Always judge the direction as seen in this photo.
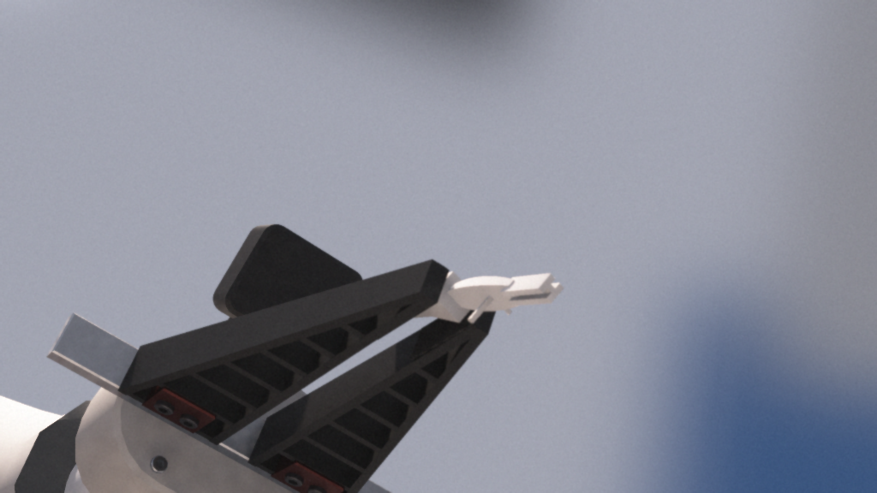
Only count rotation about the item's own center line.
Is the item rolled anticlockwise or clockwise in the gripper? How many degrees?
clockwise, 14°
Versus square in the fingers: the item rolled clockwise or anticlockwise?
clockwise
